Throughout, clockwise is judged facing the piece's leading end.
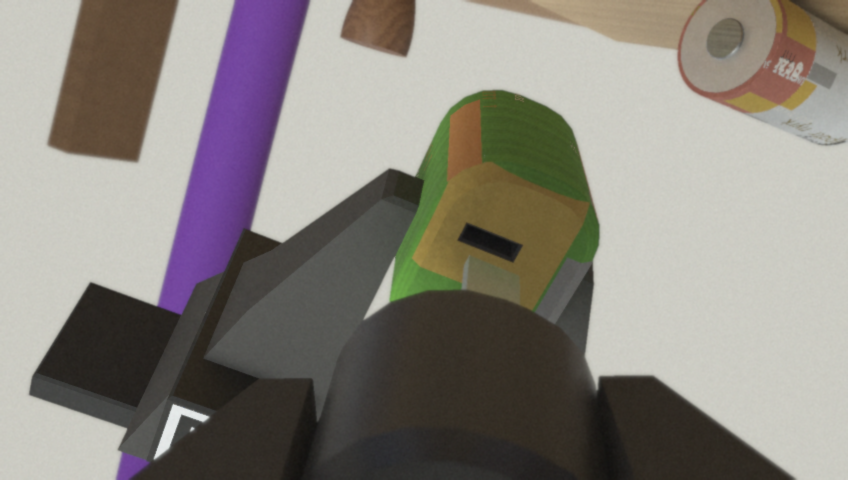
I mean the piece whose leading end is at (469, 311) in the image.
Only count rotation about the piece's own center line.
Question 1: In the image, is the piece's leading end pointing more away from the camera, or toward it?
Away

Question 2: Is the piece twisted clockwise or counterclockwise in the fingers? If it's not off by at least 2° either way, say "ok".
Counterclockwise
